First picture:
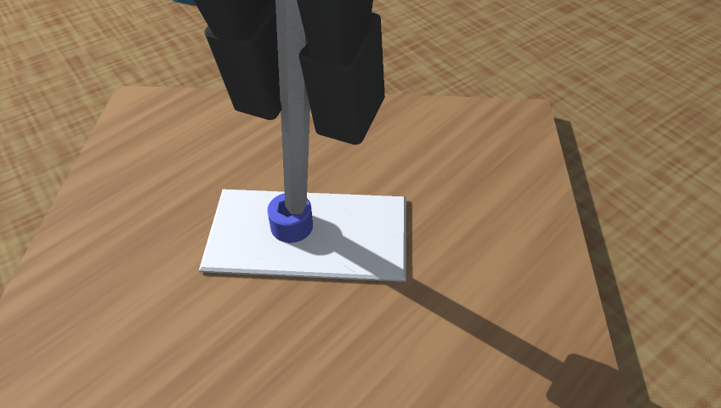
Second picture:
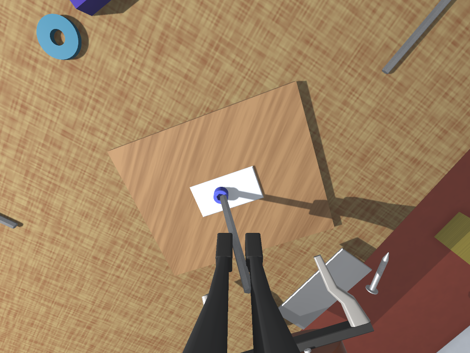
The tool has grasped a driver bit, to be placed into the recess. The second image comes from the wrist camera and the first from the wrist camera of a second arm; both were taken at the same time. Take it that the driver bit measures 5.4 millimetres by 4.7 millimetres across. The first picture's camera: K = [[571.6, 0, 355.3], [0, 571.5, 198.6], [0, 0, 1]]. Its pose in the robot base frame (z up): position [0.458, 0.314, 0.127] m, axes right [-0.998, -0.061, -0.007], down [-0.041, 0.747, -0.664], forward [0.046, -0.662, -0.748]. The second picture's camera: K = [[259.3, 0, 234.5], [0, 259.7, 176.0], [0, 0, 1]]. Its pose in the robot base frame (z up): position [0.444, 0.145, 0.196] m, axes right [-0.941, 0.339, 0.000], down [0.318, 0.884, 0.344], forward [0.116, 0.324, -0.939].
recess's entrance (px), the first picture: (289, 207)
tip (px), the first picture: (295, 206)
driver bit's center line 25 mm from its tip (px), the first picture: (295, 159)
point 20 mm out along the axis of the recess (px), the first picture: (281, 150)
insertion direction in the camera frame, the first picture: [0.01, 0.66, 0.75]
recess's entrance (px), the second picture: (220, 197)
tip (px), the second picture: (223, 197)
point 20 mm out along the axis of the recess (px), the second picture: (219, 209)
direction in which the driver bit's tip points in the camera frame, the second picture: [-0.21, -0.54, 0.81]
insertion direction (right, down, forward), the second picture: [0.00, -0.34, 0.94]
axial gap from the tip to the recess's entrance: 1 mm
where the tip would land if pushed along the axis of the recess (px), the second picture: (223, 196)
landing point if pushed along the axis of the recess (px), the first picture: (296, 208)

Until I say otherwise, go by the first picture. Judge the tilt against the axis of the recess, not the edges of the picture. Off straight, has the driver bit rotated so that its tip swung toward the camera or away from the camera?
Away from the camera

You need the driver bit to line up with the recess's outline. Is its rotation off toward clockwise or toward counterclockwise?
It's off toward clockwise.

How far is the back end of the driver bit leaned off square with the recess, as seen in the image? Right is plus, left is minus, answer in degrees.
3°

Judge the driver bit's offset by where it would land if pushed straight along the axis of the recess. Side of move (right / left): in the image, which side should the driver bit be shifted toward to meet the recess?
Left

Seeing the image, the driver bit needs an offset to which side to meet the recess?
The left

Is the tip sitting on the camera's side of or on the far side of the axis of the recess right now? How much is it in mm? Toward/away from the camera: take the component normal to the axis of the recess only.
1 mm to the camera's side

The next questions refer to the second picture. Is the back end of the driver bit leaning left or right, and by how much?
Right, 14°

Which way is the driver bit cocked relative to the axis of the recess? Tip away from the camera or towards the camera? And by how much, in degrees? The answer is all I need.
12° towards

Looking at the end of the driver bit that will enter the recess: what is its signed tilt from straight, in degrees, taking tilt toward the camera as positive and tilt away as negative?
12°
